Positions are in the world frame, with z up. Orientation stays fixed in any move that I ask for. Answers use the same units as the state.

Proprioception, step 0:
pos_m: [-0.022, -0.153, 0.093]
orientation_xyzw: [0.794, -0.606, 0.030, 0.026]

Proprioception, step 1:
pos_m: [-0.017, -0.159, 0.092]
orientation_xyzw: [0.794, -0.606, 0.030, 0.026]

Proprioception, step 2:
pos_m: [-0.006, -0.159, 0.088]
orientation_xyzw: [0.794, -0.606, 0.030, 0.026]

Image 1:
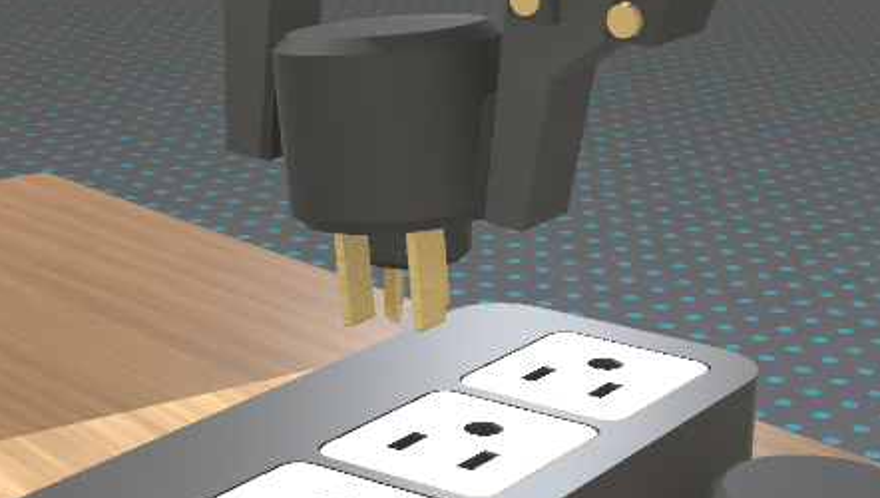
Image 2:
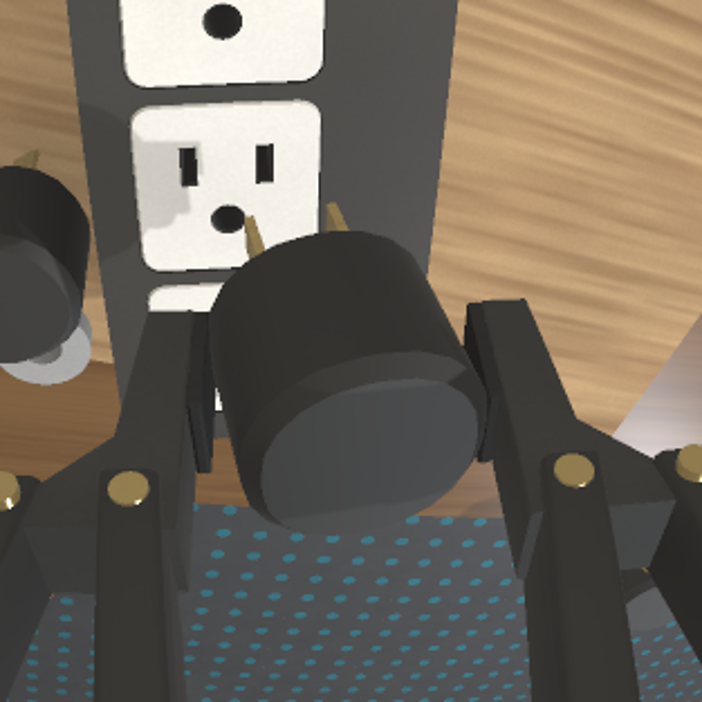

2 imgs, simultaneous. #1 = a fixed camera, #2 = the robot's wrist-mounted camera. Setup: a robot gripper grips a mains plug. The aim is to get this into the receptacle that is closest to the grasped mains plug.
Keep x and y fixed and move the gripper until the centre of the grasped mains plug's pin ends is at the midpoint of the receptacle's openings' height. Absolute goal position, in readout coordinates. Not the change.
[-0.006, -0.159, 0.070]
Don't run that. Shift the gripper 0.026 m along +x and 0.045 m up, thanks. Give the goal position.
[0.020, -0.159, 0.133]
